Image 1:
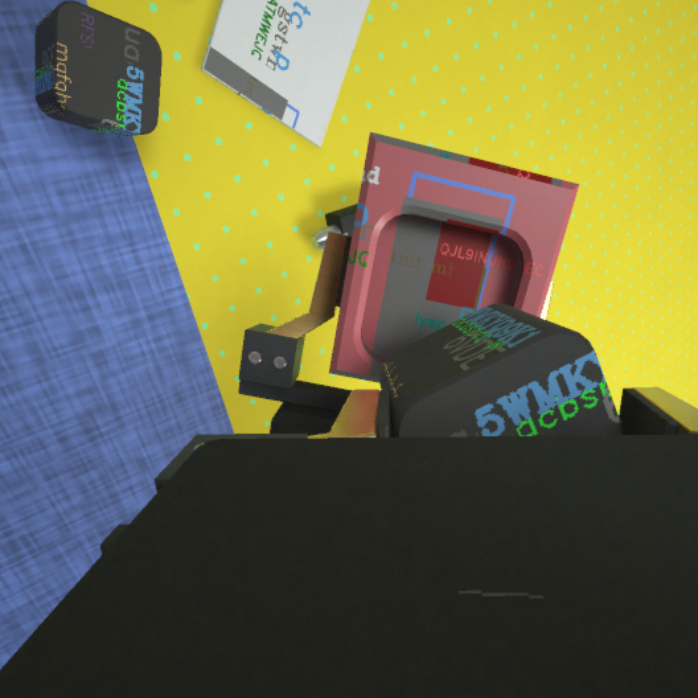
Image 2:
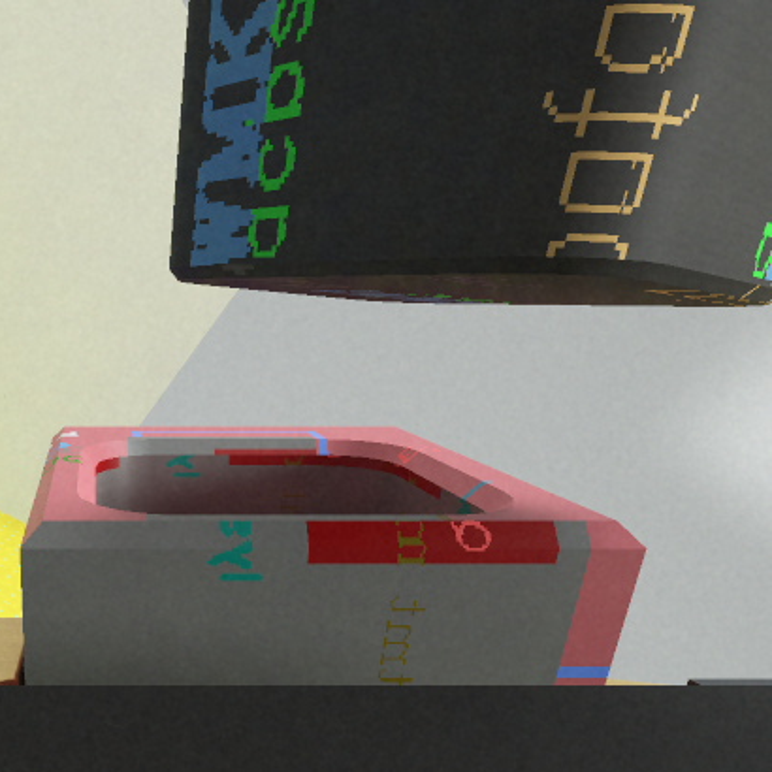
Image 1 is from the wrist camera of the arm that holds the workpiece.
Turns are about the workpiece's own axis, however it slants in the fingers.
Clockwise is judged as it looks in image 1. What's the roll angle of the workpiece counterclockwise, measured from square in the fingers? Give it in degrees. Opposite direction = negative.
25.7
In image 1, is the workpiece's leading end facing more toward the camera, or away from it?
Away
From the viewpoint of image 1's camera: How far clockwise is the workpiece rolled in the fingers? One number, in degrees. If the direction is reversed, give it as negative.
-25.7
